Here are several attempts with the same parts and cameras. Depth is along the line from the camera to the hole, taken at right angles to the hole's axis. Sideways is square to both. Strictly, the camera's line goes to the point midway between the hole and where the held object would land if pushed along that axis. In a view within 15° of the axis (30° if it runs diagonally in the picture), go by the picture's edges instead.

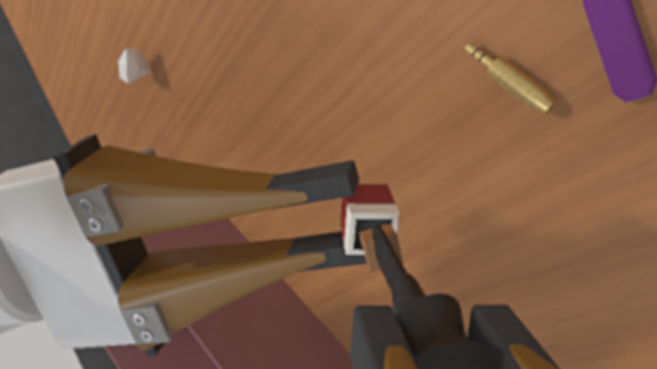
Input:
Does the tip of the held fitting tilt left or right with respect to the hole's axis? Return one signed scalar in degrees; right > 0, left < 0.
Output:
-5
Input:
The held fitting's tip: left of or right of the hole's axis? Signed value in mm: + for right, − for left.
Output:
1.1
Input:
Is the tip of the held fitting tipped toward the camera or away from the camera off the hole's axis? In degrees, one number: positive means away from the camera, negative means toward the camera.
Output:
5
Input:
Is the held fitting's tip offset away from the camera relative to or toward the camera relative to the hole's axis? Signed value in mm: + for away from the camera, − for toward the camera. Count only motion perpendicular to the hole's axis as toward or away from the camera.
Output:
-4.2
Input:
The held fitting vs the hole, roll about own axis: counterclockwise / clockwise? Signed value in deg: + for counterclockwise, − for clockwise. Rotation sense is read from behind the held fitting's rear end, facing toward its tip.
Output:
16
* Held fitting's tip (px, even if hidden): (378, 241)
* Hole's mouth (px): (372, 234)
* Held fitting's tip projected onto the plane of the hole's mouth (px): (372, 223)

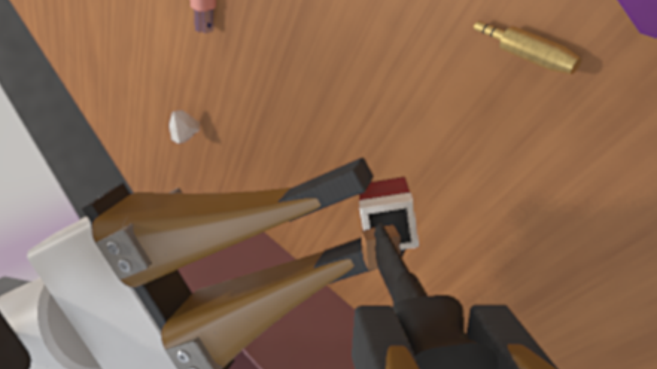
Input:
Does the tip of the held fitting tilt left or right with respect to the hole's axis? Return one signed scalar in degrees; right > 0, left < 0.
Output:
-8
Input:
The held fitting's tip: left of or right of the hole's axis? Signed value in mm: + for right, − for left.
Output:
-4.2
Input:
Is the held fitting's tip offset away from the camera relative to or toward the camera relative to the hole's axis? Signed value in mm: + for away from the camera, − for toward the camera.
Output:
2.7
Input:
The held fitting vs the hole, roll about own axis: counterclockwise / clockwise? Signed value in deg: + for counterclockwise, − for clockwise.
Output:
-4
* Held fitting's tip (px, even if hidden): (377, 241)
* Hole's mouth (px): (389, 228)
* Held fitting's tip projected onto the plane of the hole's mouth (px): (377, 238)

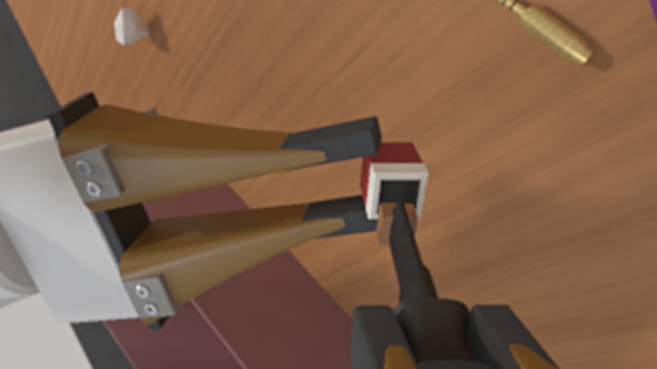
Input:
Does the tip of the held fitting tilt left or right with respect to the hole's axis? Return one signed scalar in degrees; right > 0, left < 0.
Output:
2
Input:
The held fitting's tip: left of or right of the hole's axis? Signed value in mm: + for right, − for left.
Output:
-3.1
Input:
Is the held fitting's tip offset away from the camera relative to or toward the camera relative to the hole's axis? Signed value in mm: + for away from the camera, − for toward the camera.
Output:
4.5
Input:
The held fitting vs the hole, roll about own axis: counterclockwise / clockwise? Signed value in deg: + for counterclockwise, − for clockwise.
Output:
0
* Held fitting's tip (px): (394, 216)
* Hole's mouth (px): (398, 197)
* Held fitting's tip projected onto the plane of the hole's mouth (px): (392, 212)

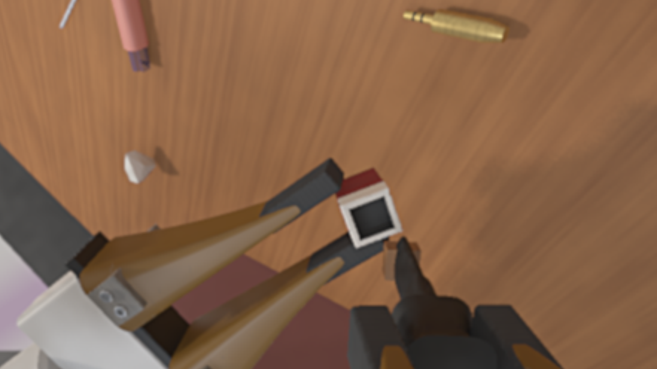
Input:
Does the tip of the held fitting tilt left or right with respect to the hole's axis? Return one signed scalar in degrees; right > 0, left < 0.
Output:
3
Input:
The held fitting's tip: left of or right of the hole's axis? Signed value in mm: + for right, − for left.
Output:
1.8
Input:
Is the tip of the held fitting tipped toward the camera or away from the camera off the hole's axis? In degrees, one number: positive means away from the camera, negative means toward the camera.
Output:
8
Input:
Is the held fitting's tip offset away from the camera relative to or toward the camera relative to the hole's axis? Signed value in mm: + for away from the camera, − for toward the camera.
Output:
10.9
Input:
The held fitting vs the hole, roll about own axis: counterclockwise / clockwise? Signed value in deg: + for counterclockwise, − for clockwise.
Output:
-22
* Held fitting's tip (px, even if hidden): (399, 255)
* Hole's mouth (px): (372, 218)
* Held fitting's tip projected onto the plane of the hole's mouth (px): (391, 242)

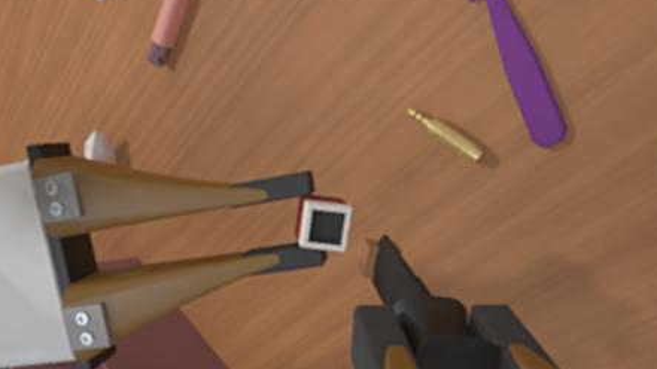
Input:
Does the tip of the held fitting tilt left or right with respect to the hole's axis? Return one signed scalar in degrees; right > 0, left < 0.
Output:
1
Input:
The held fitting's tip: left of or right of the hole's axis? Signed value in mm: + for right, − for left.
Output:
11.8
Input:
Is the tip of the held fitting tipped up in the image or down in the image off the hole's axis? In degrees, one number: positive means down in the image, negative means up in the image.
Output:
-6
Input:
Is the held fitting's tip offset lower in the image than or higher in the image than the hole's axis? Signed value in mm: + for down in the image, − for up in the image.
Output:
3.3
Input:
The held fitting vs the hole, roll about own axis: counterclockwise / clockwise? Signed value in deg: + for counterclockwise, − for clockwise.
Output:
0
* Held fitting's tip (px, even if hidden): (376, 254)
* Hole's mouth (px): (326, 227)
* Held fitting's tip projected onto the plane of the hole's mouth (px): (359, 236)

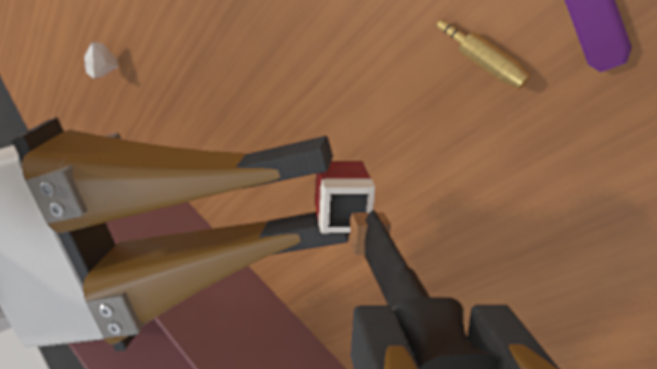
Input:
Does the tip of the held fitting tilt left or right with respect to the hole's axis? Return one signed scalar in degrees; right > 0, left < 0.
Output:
-4
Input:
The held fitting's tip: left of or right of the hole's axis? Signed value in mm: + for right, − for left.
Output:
3.5
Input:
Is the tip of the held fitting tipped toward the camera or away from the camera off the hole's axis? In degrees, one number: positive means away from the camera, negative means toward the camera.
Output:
-2
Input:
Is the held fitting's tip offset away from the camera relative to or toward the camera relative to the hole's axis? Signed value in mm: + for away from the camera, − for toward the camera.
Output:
2.8
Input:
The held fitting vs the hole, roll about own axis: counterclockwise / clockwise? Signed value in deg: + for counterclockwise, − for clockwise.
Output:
0
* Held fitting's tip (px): (365, 226)
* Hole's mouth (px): (348, 210)
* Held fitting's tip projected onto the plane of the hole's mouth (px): (361, 214)

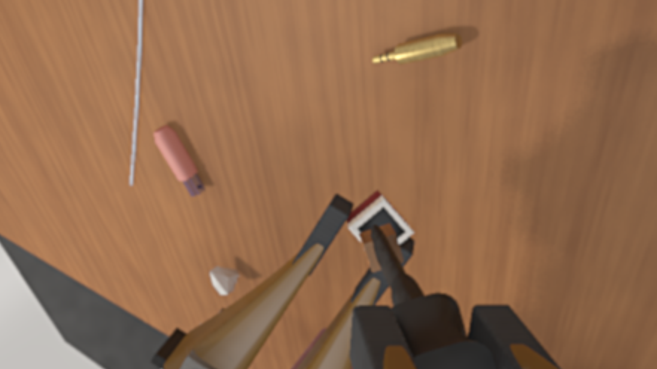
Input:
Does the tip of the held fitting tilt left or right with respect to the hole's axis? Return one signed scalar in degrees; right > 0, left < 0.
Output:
-7
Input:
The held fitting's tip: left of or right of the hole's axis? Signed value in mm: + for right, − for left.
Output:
-3.6
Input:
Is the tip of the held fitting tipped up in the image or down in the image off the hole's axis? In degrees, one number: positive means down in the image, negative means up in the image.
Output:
-11
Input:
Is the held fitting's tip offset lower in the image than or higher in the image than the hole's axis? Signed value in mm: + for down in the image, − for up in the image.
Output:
-1.2
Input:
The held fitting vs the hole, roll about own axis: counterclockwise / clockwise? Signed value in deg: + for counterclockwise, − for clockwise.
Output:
-23
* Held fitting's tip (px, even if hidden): (377, 241)
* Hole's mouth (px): (381, 230)
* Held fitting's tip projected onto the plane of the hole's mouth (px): (371, 226)

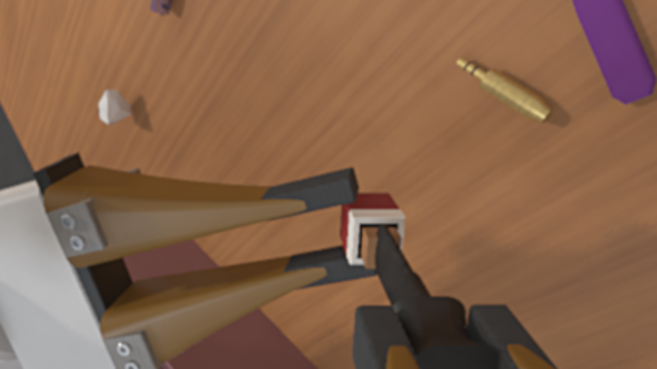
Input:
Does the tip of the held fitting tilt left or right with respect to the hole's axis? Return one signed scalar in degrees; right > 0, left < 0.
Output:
0
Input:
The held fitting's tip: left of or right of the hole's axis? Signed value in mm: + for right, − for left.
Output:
0.0
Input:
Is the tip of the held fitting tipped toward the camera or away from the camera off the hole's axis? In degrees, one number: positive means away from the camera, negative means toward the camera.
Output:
0
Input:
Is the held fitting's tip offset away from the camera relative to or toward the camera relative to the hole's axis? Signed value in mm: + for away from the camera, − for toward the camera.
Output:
0.0
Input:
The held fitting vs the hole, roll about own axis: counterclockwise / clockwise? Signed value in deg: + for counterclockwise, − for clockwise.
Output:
0
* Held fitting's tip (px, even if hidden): (377, 241)
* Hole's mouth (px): (377, 241)
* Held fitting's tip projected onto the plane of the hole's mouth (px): (377, 241)
